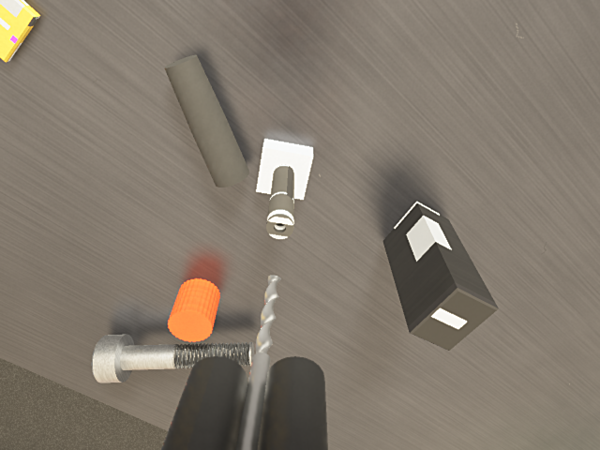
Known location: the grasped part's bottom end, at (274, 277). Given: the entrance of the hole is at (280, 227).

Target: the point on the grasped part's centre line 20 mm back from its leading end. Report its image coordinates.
(266, 329)
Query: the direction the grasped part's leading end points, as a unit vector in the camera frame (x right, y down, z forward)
[0.02, -0.38, 0.92]
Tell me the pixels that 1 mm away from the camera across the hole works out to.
2.8
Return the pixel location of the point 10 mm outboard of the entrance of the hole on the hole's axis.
(278, 247)
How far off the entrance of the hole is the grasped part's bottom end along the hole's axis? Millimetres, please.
26.5 mm
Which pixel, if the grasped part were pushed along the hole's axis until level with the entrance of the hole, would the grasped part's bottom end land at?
(279, 218)
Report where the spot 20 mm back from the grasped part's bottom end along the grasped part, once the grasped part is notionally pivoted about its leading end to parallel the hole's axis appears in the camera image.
(269, 343)
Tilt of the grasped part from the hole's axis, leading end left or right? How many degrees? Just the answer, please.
2 degrees right
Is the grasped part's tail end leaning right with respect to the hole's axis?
No
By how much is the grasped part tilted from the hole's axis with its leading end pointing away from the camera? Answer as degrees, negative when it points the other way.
11
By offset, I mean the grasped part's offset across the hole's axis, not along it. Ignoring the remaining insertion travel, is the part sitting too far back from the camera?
No.
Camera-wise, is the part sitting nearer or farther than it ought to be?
nearer
